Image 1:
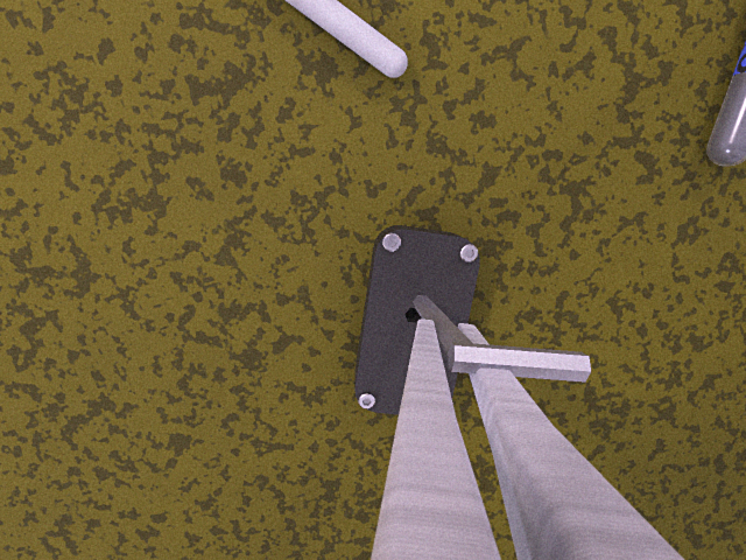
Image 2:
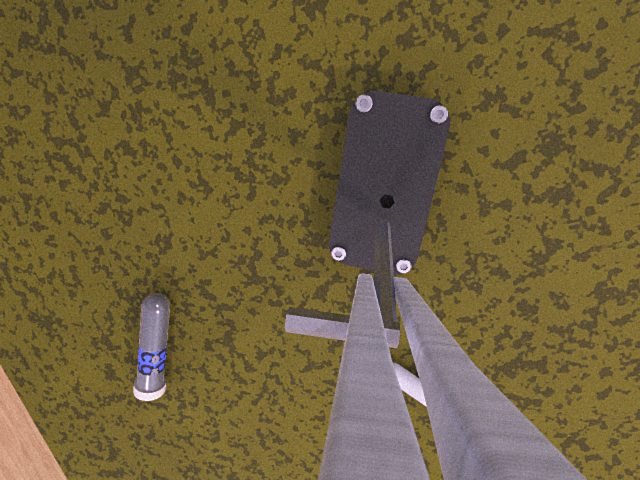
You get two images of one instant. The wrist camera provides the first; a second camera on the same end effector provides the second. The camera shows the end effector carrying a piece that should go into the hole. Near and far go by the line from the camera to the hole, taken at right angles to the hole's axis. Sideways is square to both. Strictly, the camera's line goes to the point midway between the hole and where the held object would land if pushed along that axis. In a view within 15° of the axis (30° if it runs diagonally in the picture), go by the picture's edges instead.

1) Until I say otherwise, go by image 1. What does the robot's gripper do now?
Swing the piece's rear end 7° away from the camera, pivoting on its leading end. Twist it 3° clockwise, as seen from its rear end. Shift the piece 5 mm left and 6 mm away from the camera. Then push it straight in.
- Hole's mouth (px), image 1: (413, 315)
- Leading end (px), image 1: (421, 302)
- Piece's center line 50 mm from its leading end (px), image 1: (446, 333)
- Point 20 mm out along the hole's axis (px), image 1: (421, 332)
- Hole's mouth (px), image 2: (386, 201)
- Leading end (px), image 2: (382, 224)
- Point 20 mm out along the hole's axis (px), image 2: (386, 212)
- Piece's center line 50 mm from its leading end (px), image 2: (384, 286)
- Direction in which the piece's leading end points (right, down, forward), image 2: [0.14, -0.42, 0.90]
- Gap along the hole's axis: 10 mm
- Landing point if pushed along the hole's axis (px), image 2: (382, 218)
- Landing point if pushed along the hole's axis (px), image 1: (417, 296)
